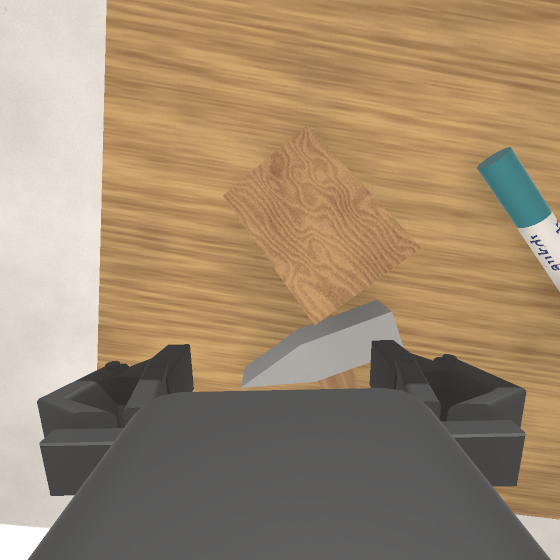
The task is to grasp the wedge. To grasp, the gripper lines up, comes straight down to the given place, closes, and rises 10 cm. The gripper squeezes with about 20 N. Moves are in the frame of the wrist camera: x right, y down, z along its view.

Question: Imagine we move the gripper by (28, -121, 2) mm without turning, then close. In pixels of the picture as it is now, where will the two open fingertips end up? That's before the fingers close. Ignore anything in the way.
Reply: (257, 93) and (432, 89)

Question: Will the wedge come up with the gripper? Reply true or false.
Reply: false

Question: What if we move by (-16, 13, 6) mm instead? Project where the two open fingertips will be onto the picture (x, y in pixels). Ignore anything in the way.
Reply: (160, 392) and (330, 388)

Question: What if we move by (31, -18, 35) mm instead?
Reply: (266, 316) and (407, 313)

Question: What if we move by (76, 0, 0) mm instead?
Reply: (366, 367) and (544, 363)

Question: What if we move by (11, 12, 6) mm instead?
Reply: (219, 390) and (390, 386)

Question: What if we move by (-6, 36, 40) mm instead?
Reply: (201, 409) and (338, 406)

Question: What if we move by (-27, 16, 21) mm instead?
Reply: (151, 386) and (304, 383)

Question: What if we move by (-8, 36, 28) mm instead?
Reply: (193, 418) and (340, 415)

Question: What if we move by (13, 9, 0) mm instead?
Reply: (222, 388) and (401, 384)
